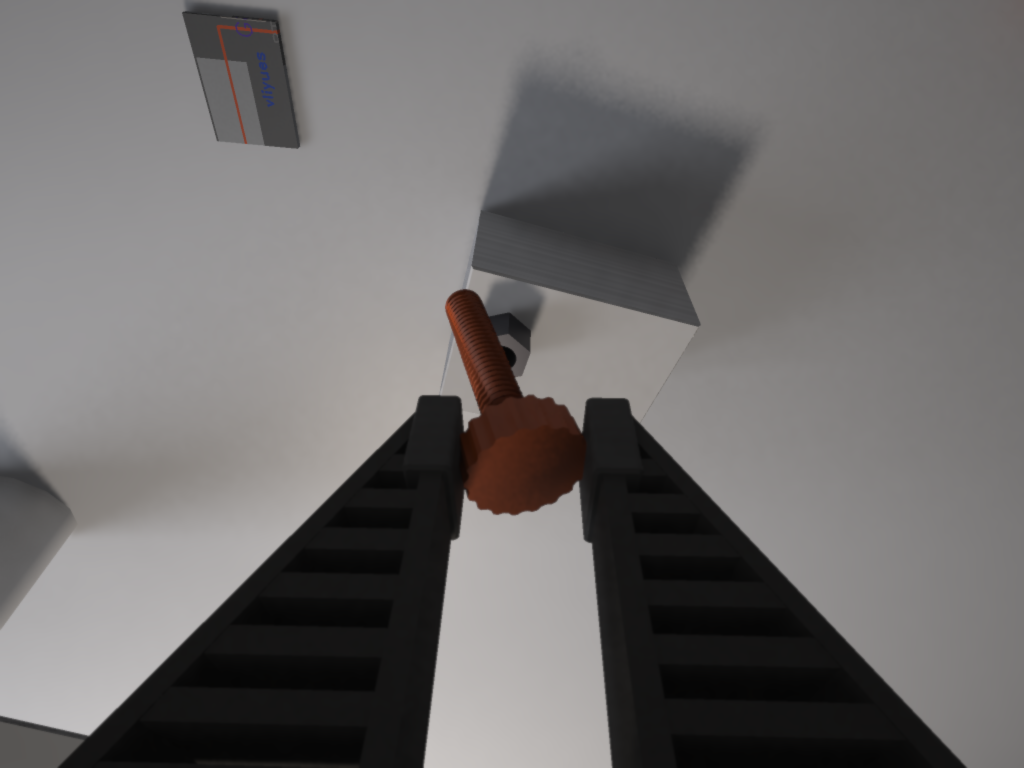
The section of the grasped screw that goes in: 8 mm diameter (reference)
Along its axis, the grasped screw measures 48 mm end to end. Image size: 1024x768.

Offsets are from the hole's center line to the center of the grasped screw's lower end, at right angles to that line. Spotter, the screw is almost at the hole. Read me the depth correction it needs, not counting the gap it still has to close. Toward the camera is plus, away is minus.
-33.1 mm
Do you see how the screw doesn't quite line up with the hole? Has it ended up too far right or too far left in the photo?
It's ended up too far left.
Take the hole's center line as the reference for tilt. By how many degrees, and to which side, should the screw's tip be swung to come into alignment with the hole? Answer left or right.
16.7 degrees, right
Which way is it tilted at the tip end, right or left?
left
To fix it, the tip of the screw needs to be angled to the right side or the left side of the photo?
It needs to be angled to the right side.
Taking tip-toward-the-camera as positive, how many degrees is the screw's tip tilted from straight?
-2.7 degrees
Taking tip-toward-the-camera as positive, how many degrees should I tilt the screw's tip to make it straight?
2.7 degrees
